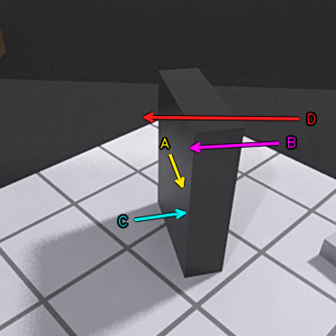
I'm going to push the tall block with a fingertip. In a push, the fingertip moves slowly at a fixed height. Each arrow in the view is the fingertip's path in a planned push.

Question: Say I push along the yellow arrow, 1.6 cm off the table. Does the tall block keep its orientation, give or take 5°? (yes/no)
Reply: yes
